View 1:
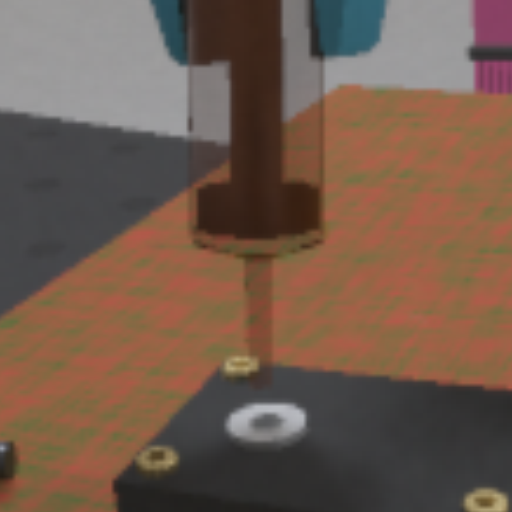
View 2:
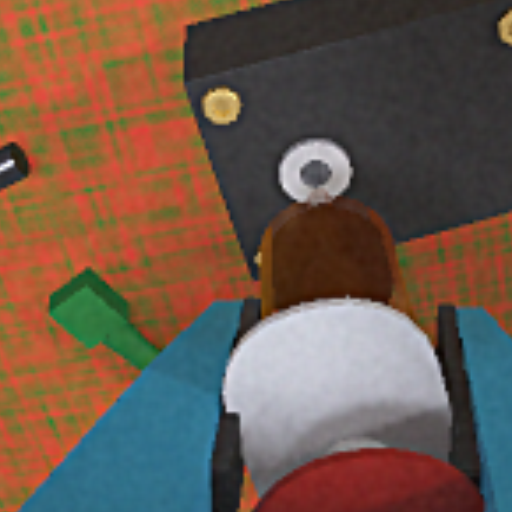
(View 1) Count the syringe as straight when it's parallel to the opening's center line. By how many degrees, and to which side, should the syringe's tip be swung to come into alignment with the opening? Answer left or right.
3.9 degrees, right
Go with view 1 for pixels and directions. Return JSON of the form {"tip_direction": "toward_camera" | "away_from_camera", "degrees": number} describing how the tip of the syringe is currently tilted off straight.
{"tip_direction": "toward_camera", "degrees": 9.2}
